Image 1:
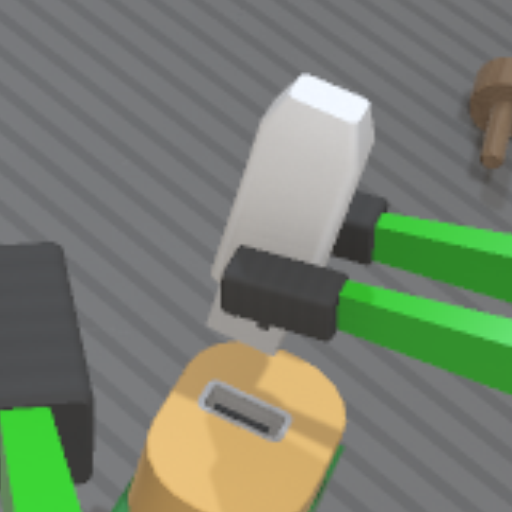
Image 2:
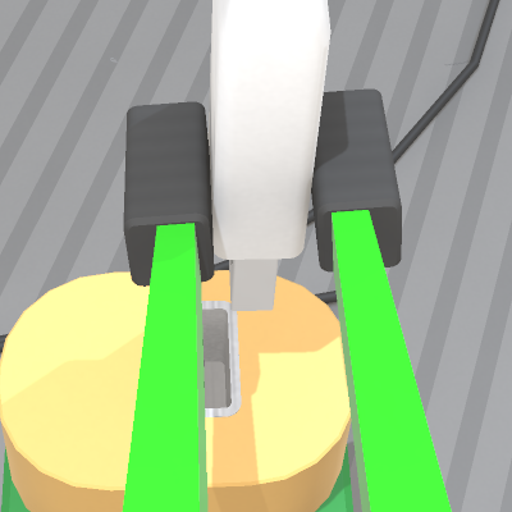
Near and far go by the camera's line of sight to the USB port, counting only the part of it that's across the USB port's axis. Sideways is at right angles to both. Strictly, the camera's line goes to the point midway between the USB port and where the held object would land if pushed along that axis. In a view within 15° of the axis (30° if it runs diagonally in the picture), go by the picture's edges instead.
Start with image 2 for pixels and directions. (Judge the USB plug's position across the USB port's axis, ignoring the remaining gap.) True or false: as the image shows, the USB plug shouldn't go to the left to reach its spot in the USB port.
False
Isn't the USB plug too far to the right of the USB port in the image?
Yes
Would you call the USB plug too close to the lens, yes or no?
No
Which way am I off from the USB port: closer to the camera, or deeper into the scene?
Deeper into the scene.
